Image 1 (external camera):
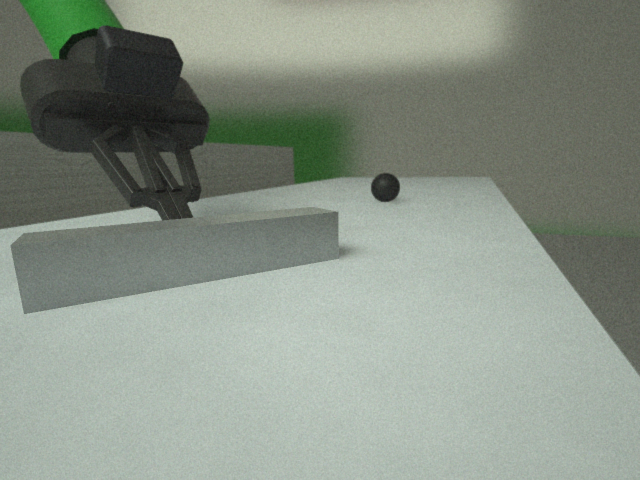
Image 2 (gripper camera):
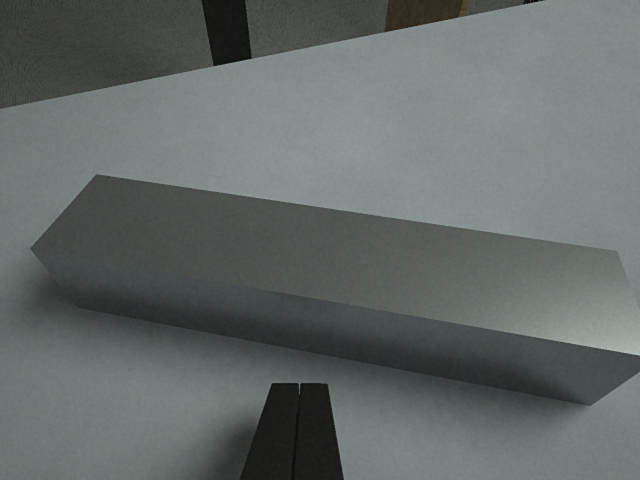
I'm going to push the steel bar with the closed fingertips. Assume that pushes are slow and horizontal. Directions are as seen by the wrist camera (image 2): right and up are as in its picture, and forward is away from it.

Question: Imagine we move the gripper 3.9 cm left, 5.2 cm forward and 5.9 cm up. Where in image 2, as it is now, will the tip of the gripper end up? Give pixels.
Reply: (207, 194)

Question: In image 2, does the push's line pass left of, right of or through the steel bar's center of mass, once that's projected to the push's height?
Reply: Left of it

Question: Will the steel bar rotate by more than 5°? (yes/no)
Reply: yes
